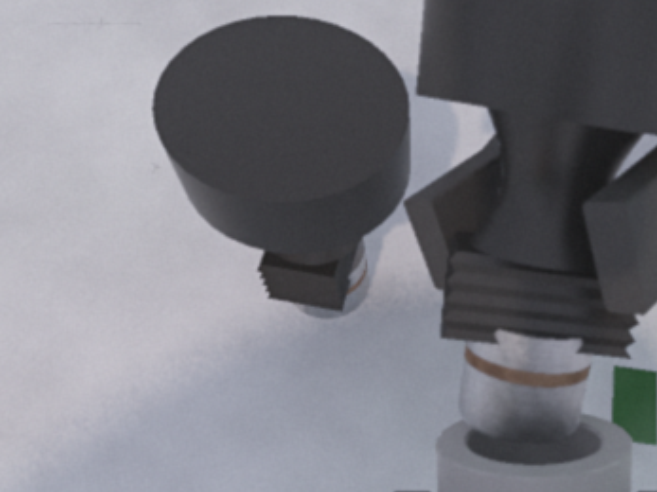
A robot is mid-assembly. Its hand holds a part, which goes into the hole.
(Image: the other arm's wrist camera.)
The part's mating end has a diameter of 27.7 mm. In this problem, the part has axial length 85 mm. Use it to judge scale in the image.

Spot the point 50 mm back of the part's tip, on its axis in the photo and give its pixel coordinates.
[554, 193]
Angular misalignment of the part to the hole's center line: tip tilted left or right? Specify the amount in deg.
left, 9°
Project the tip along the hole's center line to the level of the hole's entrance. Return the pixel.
[518, 427]
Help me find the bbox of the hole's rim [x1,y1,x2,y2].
[467, 416, 601, 463]
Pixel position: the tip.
[518, 416]
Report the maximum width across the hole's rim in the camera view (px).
134 px
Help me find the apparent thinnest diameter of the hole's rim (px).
47 px
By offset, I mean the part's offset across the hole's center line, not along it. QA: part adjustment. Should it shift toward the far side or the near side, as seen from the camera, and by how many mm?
Near side, 6.9 mm
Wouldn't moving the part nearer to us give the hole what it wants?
Yes
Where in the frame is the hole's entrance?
[534, 438]
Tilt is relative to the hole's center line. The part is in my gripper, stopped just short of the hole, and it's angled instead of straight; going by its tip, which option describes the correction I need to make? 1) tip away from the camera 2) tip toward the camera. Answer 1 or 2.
2
